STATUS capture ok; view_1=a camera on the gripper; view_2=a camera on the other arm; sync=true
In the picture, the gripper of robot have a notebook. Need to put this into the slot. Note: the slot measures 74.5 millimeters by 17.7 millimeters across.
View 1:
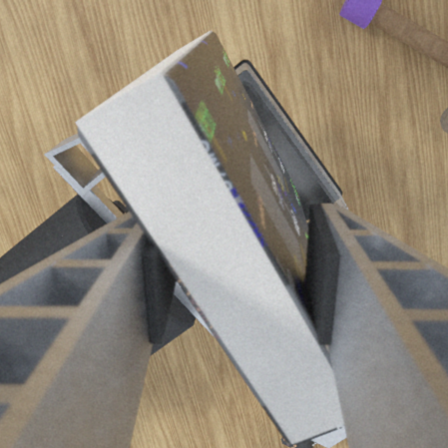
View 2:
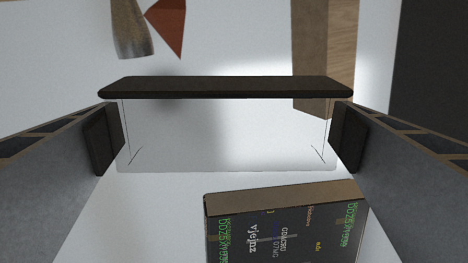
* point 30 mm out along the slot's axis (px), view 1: (284, 184)
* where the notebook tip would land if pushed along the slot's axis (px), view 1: (241, 118)
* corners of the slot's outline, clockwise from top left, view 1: (212, 108), (245, 82), (340, 213), (309, 234)
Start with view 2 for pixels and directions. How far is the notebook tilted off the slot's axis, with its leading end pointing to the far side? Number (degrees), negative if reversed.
0.2
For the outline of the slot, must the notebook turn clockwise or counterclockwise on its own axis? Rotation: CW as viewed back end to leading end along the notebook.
counterclockwise
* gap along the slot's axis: 18.8 mm
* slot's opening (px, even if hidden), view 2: (227, 156)
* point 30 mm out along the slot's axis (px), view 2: (227, 214)
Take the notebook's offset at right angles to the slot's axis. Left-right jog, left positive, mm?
26.2 mm
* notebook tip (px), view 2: (287, 195)
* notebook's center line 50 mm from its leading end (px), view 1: (240, 163)
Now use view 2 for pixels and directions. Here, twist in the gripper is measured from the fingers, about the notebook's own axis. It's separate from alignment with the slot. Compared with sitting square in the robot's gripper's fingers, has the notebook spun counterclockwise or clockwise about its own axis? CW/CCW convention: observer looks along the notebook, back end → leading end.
counterclockwise
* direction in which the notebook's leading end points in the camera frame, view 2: [0.00, -0.93, -0.37]
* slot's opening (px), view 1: (279, 163)
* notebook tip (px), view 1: (241, 127)
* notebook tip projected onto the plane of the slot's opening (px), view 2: (291, 157)
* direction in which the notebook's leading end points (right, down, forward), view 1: [0.01, -0.44, 0.90]
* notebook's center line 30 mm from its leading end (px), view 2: (282, 247)
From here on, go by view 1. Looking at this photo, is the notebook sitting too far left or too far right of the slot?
It's sitting too far left.
